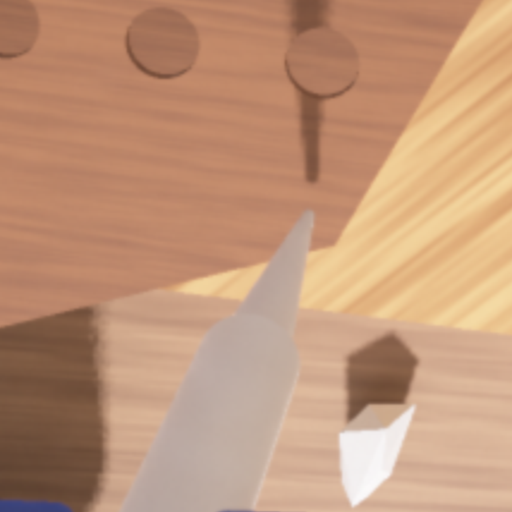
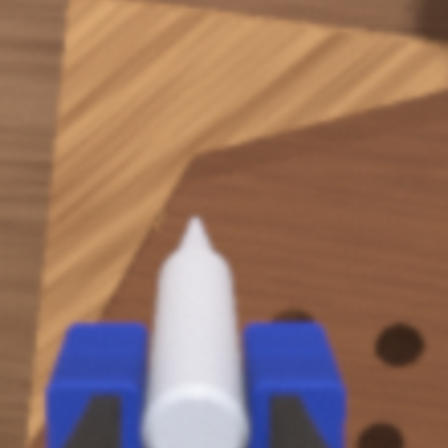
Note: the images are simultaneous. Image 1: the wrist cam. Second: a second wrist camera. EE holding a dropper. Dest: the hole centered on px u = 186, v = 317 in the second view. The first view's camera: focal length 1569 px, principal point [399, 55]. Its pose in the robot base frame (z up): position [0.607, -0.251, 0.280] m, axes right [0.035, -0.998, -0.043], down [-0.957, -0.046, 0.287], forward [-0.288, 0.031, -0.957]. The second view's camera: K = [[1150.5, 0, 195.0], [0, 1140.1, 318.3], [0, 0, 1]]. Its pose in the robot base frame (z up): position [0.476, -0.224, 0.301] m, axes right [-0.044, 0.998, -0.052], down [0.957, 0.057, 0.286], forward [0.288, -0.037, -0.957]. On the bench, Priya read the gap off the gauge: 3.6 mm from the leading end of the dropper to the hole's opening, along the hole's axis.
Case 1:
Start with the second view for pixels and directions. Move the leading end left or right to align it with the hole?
left

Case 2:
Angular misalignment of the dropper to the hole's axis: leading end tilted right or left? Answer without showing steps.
left

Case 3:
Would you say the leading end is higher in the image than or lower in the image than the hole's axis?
higher

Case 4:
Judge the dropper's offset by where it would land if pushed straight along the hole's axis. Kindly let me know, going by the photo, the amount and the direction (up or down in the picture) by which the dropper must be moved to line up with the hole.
Down, 21 mm

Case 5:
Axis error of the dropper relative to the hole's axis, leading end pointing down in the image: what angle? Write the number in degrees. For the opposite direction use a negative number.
-1

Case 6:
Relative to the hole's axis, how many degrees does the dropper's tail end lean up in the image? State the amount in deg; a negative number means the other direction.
-1

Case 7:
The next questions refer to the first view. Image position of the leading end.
[308, 215]

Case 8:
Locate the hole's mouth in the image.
[322, 63]

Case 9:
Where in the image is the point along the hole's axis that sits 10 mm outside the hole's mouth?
[315, 86]

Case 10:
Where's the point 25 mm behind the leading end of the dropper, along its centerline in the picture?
[277, 290]

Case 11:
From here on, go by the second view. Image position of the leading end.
[195, 222]

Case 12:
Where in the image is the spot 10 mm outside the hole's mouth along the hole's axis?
[183, 332]

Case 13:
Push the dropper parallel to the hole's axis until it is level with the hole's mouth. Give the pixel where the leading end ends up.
[196, 218]

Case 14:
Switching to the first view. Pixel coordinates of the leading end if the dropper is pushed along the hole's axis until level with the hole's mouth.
[311, 205]
